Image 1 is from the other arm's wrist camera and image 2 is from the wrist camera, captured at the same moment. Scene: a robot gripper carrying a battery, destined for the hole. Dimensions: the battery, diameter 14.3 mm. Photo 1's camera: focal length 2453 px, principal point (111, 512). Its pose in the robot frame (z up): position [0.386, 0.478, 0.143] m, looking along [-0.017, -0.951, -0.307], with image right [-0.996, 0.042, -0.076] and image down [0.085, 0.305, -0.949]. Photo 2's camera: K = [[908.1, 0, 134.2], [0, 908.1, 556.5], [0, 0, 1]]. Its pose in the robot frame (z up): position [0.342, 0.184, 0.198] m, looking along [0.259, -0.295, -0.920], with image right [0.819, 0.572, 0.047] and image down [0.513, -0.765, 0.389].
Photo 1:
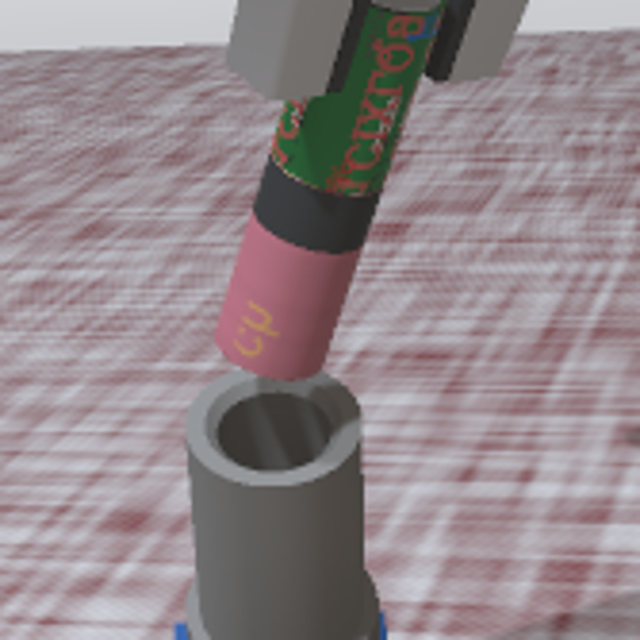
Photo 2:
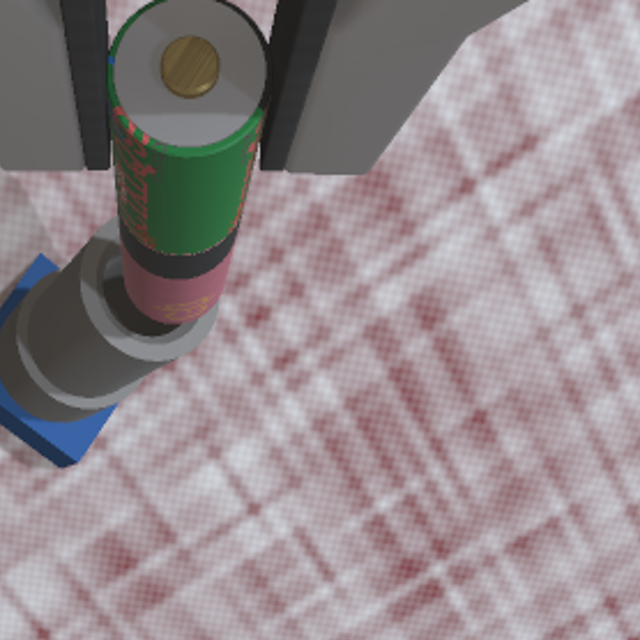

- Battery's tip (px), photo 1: (268, 350)
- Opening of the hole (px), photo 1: (273, 423)
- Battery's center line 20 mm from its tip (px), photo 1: (313, 212)
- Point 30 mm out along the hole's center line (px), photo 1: (265, 240)
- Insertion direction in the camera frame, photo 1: [0.08, 0.69, 0.72]
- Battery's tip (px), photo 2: (174, 274)
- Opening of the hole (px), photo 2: (152, 285)
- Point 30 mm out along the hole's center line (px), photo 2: (239, 216)
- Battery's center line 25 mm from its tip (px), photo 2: (180, 197)
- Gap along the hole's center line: 11.0 mm
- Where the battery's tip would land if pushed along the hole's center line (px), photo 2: (147, 295)
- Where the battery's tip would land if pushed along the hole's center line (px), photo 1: (271, 414)

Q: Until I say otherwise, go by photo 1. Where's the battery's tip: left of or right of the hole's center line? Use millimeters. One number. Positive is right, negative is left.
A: -0.3

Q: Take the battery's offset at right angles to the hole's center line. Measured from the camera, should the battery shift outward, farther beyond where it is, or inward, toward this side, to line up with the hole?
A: Inward

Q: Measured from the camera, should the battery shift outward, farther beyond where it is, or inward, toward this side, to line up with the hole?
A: Inward

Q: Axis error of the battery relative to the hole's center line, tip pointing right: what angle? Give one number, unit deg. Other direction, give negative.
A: -18

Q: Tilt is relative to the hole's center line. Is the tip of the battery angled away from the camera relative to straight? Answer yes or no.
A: no

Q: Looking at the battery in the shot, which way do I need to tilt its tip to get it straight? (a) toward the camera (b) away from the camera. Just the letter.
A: b

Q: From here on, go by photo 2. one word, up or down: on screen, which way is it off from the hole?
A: down
